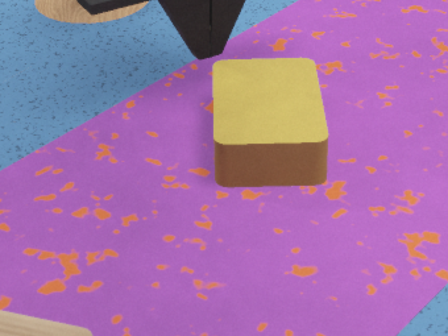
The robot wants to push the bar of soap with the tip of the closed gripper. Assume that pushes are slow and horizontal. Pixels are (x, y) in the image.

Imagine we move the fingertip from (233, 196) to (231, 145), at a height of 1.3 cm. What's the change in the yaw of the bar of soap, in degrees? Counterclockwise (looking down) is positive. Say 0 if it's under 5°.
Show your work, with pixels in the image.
In the image, it goes mostly up.
The center of mass is at (267, 119).
The push's line passes left of the center of mass.
Pushing up, left of the center of mass, turns it clockwise.
Answer: -8
